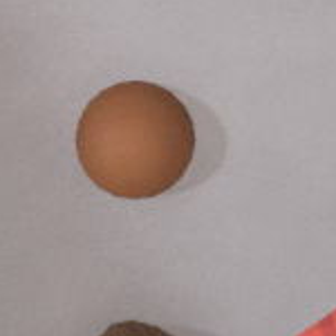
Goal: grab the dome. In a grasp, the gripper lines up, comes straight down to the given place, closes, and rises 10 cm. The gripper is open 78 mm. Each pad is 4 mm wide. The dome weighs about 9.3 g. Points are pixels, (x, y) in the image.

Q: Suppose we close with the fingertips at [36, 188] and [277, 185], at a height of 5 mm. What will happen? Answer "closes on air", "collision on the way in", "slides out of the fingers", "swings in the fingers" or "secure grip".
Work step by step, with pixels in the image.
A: Way in: clear.
The fingers overlap it by 10 mm from their tips.
They meet a corner or a slope.
That's too steep for friction to hold.
Answer: slides out of the fingers
